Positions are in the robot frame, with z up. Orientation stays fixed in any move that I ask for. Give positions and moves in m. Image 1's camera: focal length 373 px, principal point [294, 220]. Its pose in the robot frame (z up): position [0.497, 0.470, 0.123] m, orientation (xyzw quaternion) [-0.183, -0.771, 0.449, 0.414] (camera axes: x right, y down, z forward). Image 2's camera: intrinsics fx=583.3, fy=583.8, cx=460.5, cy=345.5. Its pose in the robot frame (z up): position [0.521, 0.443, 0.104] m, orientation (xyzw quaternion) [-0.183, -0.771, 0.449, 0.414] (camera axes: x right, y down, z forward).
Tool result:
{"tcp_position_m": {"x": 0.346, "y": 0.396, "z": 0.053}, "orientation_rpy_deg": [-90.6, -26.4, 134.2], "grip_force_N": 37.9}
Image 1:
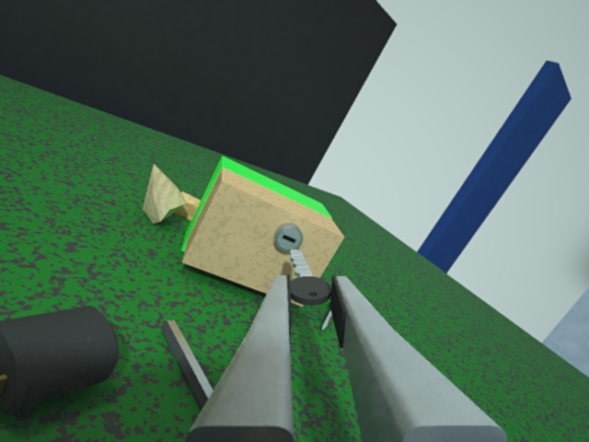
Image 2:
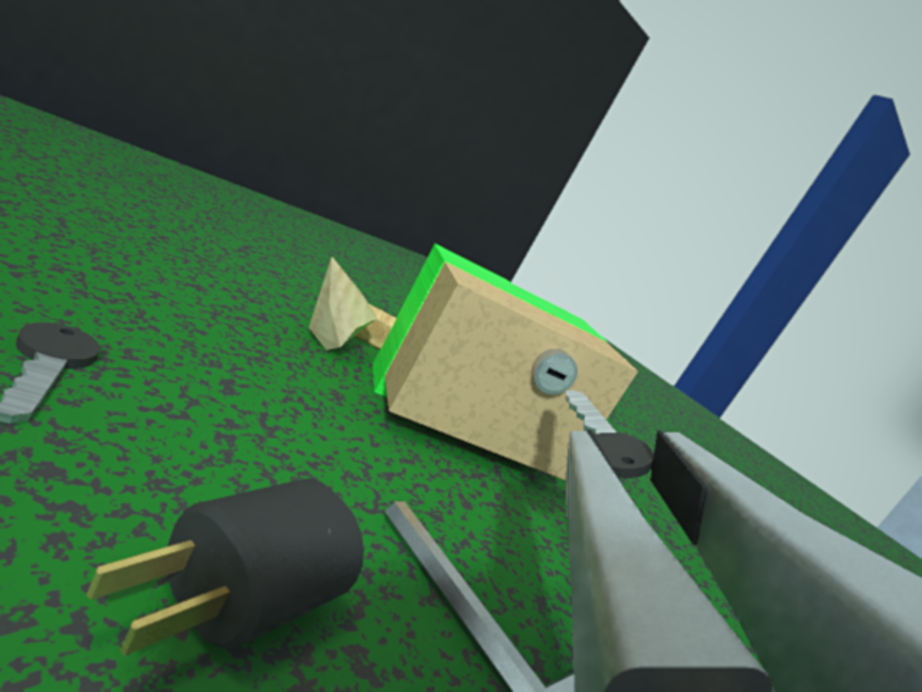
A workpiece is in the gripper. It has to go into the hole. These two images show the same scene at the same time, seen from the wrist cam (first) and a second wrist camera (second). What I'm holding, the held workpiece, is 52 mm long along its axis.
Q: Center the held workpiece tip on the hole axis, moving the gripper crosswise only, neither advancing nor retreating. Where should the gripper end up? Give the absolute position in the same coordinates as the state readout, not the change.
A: {"x": 0.346, "y": 0.396, "z": 0.054}
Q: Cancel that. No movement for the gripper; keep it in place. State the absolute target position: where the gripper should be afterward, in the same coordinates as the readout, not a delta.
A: {"x": 0.346, "y": 0.396, "z": 0.053}
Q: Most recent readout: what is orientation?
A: [-90.6, -26.4, 134.2]
